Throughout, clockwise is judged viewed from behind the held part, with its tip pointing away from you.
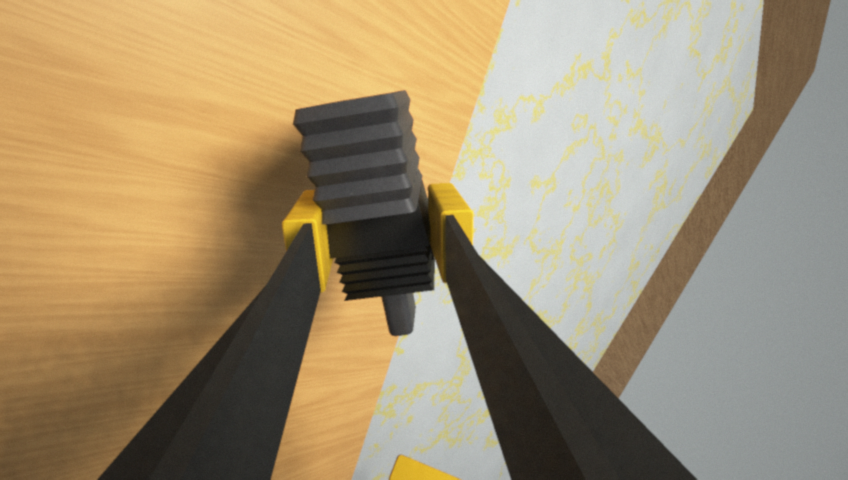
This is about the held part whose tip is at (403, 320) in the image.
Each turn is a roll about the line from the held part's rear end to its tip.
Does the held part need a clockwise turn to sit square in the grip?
no
